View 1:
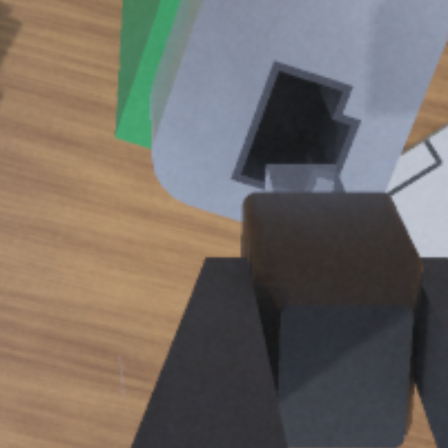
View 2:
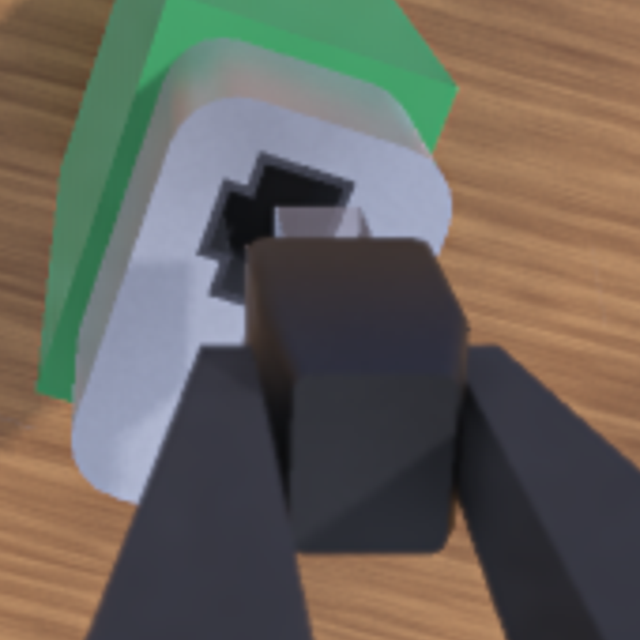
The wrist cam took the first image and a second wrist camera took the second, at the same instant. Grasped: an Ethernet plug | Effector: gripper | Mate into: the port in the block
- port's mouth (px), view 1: (291, 133)
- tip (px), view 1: (297, 219)
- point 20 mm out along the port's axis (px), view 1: (310, 190)
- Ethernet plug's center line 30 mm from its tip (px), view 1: (333, 344)
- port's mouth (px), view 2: (280, 239)
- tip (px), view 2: (314, 276)
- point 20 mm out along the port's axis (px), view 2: (300, 315)
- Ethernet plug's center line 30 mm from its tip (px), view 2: (359, 425)
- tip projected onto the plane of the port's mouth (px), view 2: (293, 205)
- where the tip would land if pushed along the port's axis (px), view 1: (280, 160)
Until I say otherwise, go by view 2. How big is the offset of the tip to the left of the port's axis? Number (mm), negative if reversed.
-1.9
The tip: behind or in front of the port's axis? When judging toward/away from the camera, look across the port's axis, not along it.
in front
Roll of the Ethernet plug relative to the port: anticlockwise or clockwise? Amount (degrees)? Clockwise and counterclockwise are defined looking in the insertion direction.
anticlockwise, 18°
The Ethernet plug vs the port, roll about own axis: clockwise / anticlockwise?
anticlockwise
